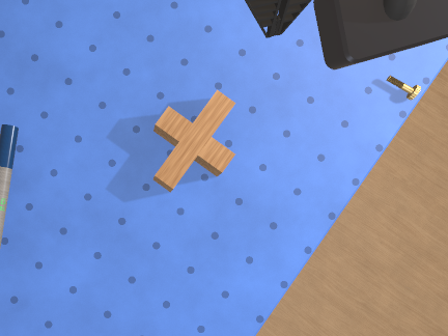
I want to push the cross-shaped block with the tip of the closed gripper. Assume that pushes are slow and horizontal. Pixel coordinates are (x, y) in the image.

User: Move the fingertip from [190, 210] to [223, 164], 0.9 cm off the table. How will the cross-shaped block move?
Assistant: It slides, and turns counterclockwise by about 30° (seen from above).
